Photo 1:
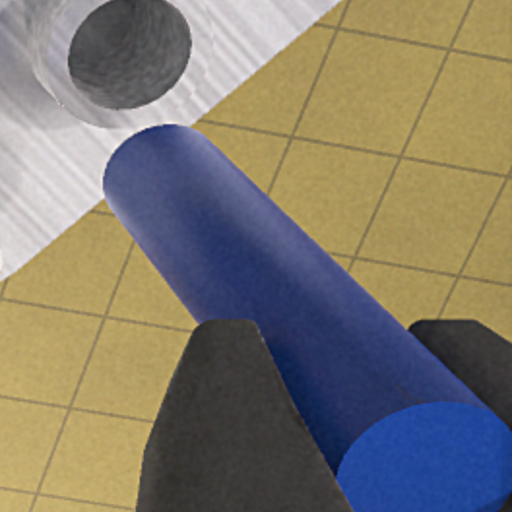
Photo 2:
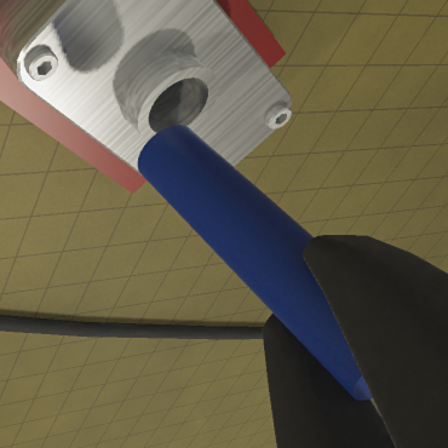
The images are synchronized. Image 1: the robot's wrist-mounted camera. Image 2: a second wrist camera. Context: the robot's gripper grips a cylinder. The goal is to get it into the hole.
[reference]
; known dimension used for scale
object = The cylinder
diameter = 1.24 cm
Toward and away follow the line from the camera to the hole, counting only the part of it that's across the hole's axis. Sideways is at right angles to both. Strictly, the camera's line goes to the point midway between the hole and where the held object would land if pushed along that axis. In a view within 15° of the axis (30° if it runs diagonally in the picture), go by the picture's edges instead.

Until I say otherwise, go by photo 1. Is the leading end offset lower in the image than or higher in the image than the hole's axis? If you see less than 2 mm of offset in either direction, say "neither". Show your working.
Leading end at x=161, y=177, hole at x=129, y=52
Gap along the axis ≈ 11.3 mm
Pushed straight in, it lands at x=121, y=137
Its miss has a component of 85.9 px toward the bottom of the picture
Scale that way ≈ 8.33 px/mm
Offset = 85.9 / 8.33 = 10.3 mm
So: Lower
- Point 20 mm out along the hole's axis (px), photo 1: x=208, y=117
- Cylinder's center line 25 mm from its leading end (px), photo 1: x=262, y=290
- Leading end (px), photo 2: x=166, y=152
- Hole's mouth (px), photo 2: x=178, y=106
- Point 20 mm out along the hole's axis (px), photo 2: x=242, y=167
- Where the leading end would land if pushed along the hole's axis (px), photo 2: x=133, y=118

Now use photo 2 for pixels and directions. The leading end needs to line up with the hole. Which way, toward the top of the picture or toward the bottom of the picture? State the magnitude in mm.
7.8 mm up

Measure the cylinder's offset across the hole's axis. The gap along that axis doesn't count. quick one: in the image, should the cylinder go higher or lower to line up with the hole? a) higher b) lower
a

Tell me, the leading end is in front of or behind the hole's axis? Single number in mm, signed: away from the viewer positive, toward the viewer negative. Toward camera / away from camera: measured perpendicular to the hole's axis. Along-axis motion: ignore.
-6.8

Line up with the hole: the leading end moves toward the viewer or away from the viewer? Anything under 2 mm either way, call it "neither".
Away
